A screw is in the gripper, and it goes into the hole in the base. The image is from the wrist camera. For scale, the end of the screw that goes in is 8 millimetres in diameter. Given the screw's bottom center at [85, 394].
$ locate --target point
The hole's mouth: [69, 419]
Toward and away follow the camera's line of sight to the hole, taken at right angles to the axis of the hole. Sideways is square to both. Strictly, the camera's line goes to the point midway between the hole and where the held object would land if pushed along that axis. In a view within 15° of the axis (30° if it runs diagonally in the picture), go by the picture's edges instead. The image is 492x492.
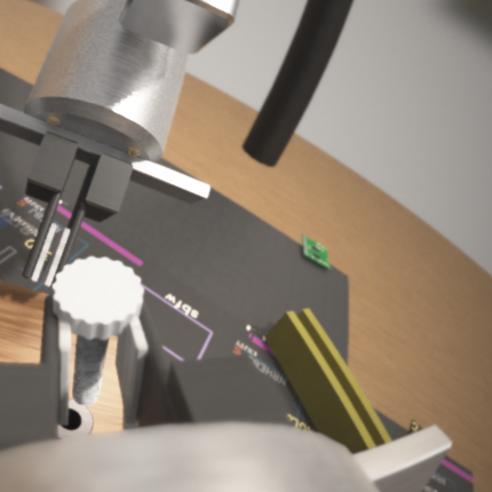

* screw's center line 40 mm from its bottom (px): [95, 311]
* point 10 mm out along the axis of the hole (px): [80, 406]
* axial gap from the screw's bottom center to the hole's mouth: 16.5 mm
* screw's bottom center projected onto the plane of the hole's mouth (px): [67, 417]

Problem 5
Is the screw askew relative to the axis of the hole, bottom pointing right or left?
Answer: right

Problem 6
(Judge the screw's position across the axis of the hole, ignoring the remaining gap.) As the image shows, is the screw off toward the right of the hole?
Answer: No

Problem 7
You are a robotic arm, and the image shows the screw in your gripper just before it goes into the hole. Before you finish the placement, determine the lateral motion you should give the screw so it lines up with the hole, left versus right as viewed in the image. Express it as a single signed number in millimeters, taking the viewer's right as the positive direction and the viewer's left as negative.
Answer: +0.9 mm
